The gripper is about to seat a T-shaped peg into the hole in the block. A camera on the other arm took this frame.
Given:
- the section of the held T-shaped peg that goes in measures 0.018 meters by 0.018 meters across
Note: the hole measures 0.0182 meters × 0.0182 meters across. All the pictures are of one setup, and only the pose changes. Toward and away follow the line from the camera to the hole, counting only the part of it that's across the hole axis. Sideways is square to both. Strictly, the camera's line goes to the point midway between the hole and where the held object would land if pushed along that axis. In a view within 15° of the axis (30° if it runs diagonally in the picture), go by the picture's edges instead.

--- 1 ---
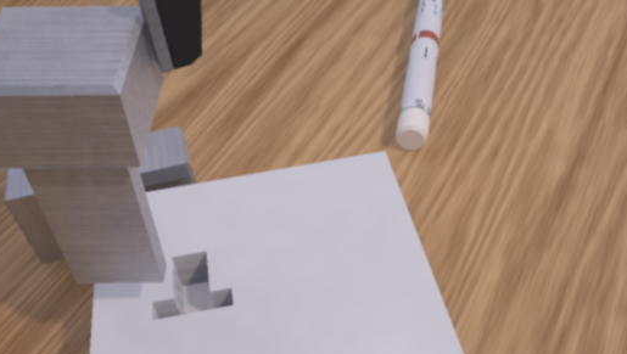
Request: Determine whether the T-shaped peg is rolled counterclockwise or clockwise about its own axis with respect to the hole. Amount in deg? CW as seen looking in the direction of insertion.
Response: clockwise, 10°
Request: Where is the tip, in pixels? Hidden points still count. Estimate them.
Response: (129, 254)
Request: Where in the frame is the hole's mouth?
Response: (191, 282)
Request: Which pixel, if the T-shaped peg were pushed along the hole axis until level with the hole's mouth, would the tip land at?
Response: (144, 288)

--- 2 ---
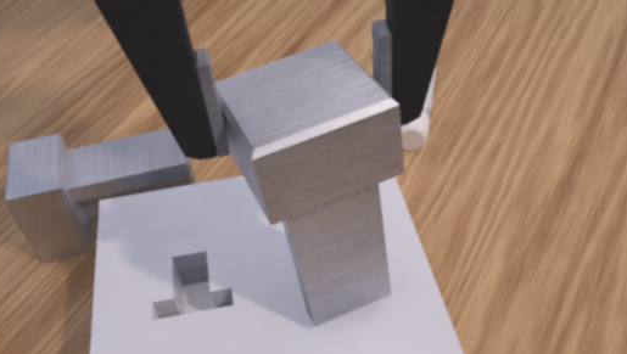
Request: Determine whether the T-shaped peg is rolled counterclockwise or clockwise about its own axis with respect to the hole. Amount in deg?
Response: counterclockwise, 12°
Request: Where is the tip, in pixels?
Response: (337, 286)
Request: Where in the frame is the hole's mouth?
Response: (191, 282)
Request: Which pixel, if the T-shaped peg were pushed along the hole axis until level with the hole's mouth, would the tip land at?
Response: (338, 289)

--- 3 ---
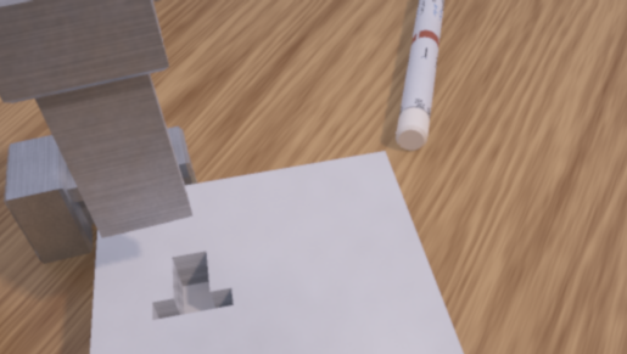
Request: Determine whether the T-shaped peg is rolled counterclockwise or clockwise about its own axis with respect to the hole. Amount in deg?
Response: counterclockwise, 6°
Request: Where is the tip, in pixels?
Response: (144, 201)
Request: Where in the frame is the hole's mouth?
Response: (191, 282)
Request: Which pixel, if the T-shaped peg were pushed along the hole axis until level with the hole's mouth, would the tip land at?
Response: (173, 276)

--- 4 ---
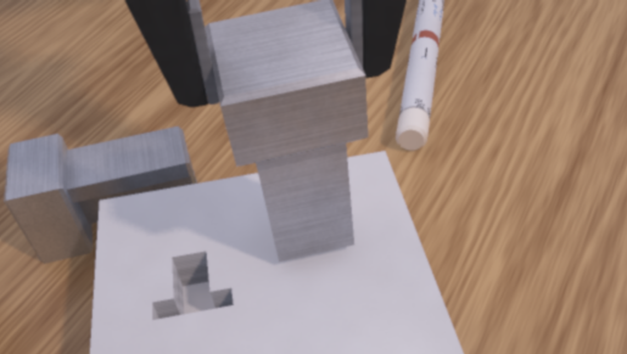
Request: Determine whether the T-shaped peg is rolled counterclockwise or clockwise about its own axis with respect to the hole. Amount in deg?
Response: counterclockwise, 2°
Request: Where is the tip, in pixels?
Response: (309, 228)
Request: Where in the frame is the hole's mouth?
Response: (191, 282)
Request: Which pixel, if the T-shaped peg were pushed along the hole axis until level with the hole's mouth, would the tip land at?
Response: (310, 233)
